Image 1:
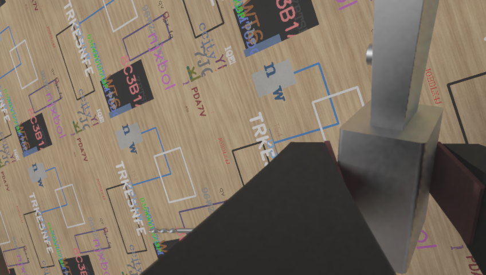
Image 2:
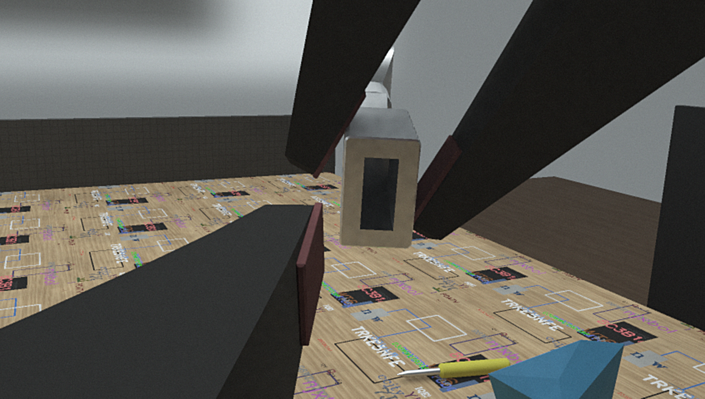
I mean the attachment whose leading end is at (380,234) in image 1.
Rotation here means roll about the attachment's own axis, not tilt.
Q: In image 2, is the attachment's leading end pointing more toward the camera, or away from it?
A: toward
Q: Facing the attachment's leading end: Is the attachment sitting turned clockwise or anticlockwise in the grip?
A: anticlockwise
